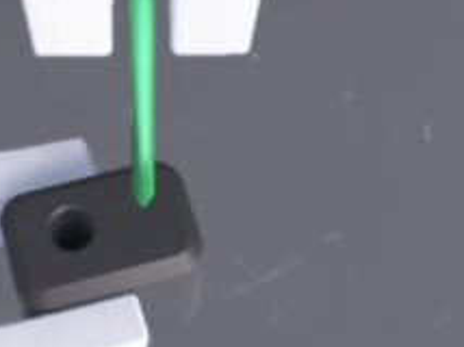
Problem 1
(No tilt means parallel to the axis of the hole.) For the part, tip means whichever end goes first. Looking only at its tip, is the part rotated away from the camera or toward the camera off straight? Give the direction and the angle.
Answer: Toward the camera, 2°
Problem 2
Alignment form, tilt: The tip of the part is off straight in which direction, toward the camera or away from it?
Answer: The tip is off straight by 2° toward the camera.
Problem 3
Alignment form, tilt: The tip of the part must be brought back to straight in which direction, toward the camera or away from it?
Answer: The tip must be brought back 2° away from the camera.
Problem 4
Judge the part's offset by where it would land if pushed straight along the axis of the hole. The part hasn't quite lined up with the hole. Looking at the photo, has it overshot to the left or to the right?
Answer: It has overshot to the right.
